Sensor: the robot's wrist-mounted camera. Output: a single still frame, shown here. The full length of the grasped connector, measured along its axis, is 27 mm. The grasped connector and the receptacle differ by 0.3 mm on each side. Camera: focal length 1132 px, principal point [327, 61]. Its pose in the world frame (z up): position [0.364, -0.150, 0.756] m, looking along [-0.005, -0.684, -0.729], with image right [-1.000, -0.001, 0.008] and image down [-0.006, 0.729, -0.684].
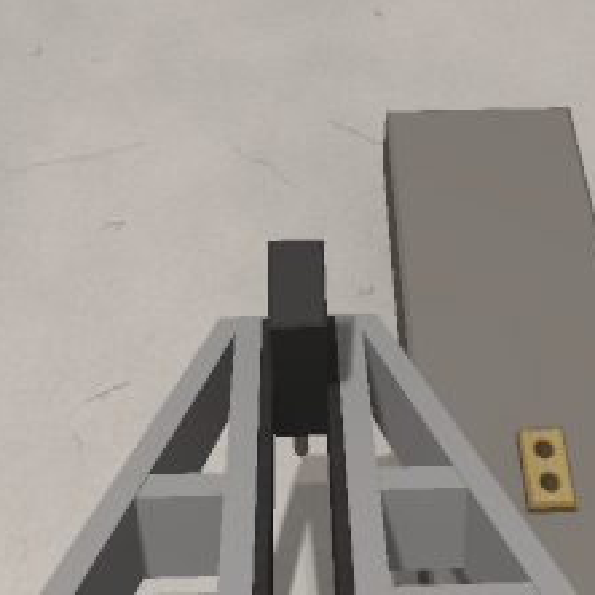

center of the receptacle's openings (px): [547, 464]
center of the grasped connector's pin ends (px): [301, 431]
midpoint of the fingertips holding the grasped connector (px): [299, 349]
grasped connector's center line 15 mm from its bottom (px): [299, 354]
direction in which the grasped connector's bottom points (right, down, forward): [0.00, 0.68, 0.73]
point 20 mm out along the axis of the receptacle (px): [580, 370]
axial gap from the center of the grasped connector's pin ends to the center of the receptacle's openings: 0.96 cm
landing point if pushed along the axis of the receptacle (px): [302, 473]
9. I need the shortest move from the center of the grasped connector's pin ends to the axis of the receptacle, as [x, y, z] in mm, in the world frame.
[-25.2, -1.0, 0.0]
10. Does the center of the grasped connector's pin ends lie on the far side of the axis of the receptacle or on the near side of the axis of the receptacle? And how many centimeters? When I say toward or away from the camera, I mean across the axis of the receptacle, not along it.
0.65 cm to the near side
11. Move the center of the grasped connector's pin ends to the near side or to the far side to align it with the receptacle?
far side
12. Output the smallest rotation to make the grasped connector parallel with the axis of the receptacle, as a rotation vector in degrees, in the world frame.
[0, 0, 0]
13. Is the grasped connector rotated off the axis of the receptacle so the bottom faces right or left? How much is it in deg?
0°
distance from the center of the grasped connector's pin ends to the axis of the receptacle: 2.53 cm
